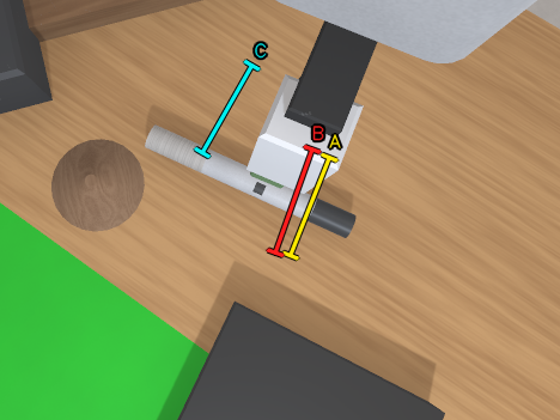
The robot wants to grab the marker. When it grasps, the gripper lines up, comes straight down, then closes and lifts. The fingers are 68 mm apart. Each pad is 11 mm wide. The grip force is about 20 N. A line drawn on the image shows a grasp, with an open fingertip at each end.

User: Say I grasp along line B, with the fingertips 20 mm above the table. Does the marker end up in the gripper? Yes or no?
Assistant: No
